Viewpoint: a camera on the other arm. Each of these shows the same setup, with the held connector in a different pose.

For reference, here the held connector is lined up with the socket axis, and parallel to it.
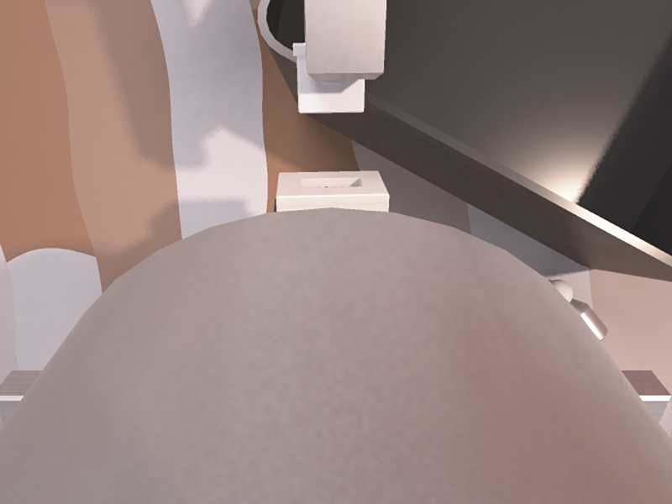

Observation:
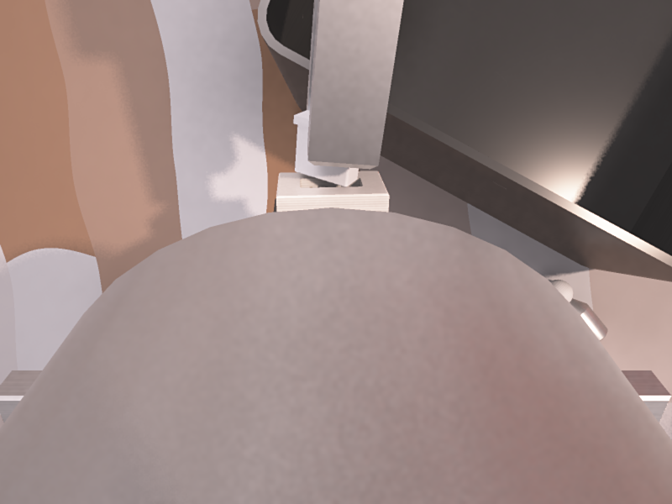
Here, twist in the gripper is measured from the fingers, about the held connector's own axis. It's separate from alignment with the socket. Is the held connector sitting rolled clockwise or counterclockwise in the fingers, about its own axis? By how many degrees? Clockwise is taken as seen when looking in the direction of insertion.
Clockwise, 32 degrees

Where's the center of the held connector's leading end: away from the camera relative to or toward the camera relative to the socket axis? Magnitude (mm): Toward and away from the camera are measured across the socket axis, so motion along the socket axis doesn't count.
Away, 2.1 mm

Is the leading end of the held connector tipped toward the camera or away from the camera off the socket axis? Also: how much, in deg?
Away, 4 degrees

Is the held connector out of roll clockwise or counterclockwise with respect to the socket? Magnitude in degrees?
Clockwise, 32 degrees
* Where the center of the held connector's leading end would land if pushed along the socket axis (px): (325, 179)

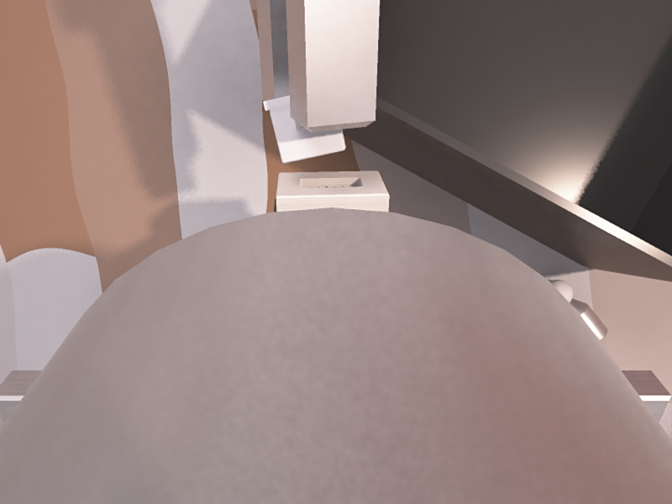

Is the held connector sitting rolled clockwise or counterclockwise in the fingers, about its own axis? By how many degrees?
Clockwise, 23 degrees

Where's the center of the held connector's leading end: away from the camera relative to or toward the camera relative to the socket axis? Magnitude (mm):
Toward, 3.8 mm

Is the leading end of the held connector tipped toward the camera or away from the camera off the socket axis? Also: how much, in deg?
Toward, 10 degrees

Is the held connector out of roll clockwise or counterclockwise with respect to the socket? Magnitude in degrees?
Clockwise, 4 degrees
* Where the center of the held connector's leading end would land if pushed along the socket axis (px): (315, 187)

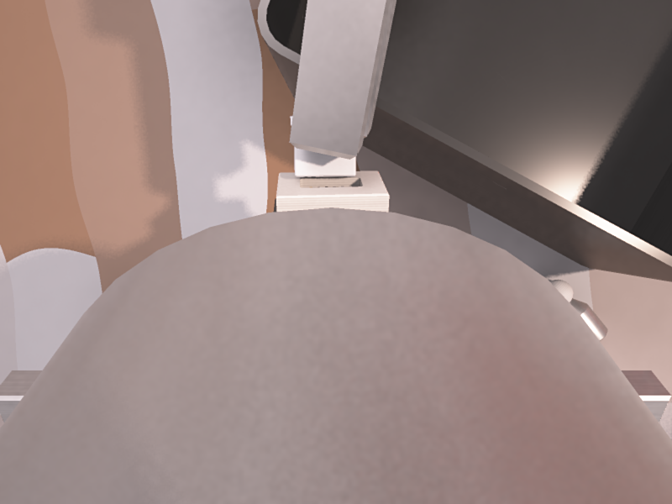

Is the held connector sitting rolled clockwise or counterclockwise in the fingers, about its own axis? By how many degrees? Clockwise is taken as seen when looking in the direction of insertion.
Counterclockwise, 11 degrees

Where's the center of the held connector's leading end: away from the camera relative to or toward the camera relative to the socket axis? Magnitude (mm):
Away, 0.9 mm

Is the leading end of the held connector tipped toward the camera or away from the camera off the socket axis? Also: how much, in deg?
Toward, 21 degrees

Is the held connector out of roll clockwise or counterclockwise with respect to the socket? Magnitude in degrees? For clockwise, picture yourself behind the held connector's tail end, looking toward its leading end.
Clockwise, 3 degrees
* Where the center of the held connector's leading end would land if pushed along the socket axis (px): (325, 181)
